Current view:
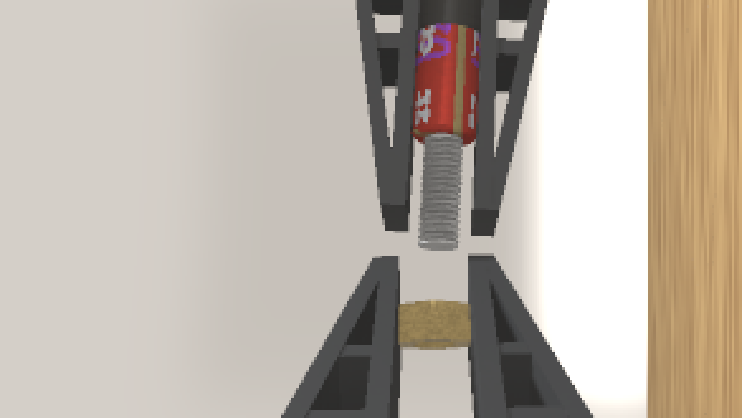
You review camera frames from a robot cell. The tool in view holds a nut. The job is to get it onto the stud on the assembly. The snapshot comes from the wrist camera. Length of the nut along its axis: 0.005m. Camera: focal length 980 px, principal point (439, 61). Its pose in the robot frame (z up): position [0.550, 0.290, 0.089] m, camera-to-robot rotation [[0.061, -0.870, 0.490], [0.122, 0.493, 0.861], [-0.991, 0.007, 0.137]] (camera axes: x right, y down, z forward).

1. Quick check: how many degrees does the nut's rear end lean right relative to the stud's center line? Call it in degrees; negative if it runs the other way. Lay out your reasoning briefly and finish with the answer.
Leading end at (434, 306)
10 mm back along its center line: (435, 382)
If it were straight, that would be at (430, 382)
The difference has a component of 5.1 px right
At about 7.48 px/mm, that's 5.1 / 7.48 = 0.7 mm
Its rear end leans asin(0.7 / 10) = 4° that way, so its leading end points left
Answer: 4
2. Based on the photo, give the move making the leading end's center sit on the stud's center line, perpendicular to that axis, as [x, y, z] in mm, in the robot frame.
[0.0, 0.0, -0.1]
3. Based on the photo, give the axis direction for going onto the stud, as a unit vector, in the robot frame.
[0.99, -0.11, 0.00]
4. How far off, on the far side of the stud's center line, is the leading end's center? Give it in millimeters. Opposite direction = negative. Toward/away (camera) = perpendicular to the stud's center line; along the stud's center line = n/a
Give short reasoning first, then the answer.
Leading end at (434, 306), stud at (438, 246)
Gap along the axis ≈ 8.3 mm
Pushed straight on, it lands at (437, 246)
Its miss has a component of 0.0 px to the near side
Scale that way ≈ 1.58 px/mm
Offset = 0.0 / 1.58 = 0.0 mm
Answer: 0.0
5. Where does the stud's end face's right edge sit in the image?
(458, 248)
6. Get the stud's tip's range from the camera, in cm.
14.1 cm
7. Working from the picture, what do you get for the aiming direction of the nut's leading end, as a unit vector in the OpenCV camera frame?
[-0.02, -0.92, 0.40]
